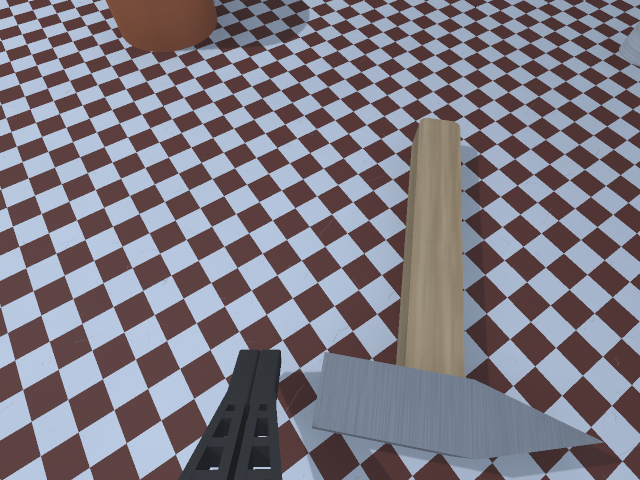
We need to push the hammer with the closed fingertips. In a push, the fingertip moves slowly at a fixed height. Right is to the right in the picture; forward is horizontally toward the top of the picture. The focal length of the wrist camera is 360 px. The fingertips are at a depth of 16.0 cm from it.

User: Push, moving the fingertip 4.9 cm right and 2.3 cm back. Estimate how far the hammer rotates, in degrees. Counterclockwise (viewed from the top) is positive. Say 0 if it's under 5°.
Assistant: 19

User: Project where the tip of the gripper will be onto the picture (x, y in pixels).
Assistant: (374, 413)
